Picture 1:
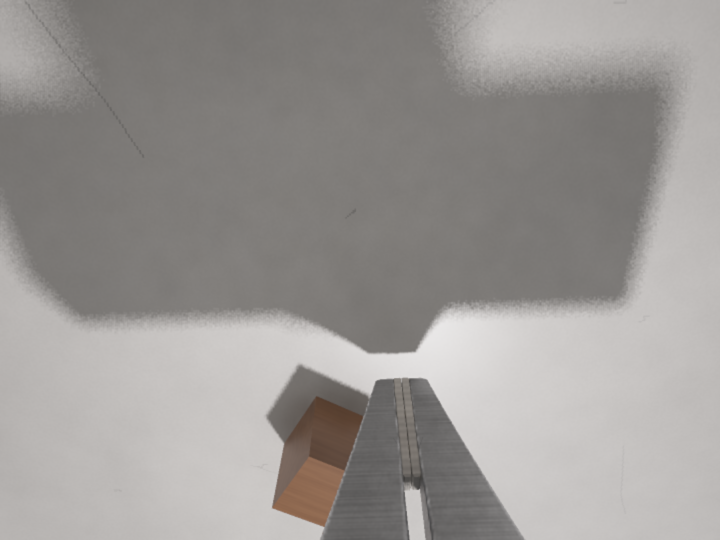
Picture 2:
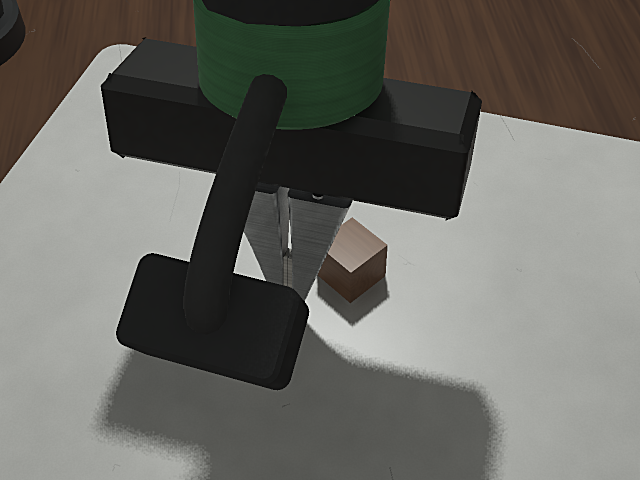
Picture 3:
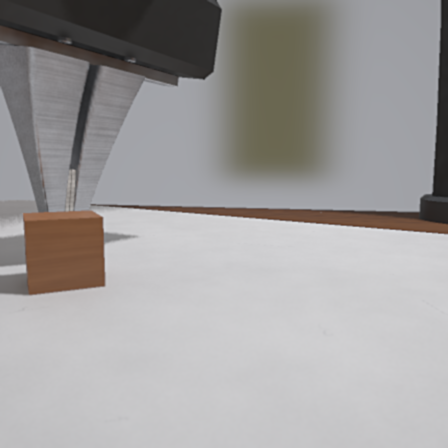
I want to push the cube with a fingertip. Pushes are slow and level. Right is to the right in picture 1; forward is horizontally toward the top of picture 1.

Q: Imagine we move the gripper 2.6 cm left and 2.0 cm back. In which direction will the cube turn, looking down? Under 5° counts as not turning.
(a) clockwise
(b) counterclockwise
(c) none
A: b

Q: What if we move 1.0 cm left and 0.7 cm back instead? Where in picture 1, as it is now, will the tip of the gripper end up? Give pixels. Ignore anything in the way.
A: (368, 402)

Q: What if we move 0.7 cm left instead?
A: (378, 384)

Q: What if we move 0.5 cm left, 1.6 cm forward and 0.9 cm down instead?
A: (384, 324)

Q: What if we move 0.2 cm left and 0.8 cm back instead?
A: (391, 404)

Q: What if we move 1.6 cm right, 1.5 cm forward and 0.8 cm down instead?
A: (452, 329)
